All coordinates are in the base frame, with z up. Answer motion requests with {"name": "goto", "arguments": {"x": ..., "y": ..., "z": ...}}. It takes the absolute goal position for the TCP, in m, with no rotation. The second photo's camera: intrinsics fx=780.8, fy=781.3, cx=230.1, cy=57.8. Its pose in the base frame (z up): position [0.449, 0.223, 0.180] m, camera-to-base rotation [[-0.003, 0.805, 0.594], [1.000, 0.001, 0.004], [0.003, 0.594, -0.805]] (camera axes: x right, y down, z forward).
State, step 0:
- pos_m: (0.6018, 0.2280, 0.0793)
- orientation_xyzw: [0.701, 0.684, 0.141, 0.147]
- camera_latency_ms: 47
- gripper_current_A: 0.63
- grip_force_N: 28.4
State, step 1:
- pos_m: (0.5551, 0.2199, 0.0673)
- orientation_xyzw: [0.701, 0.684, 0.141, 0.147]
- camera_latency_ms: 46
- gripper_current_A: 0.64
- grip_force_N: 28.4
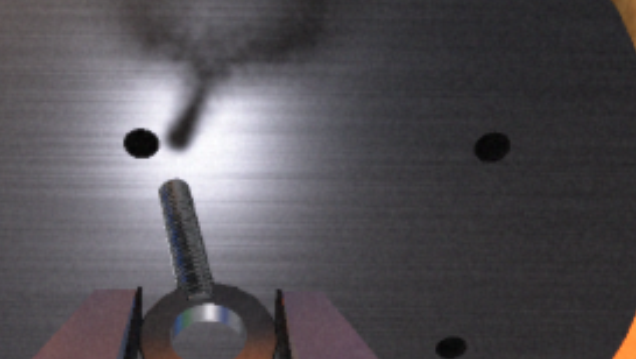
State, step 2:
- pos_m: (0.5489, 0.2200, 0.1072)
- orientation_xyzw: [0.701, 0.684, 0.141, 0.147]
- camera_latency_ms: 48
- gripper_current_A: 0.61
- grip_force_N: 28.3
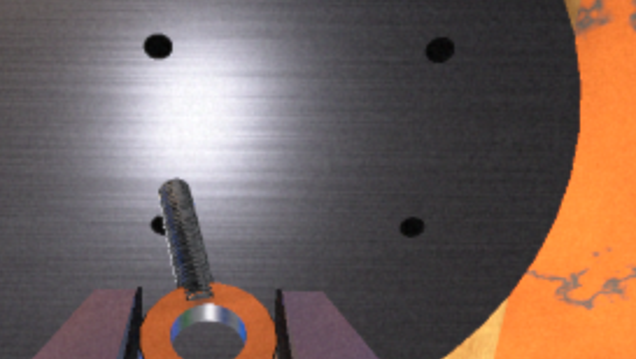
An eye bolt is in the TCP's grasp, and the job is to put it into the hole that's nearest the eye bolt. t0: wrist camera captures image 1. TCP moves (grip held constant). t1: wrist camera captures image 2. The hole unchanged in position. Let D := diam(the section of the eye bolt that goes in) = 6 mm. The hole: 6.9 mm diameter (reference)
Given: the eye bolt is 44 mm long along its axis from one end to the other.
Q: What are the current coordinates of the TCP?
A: (0.5489, 0.2200, 0.1072)
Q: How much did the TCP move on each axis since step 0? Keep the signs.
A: (-0.0529, -0.0080, 0.0279)
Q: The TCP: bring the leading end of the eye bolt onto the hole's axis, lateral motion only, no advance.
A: {"name": "goto", "arguments": {"x": 0.5443, "y": 0.2136, "z": 0.1065}}
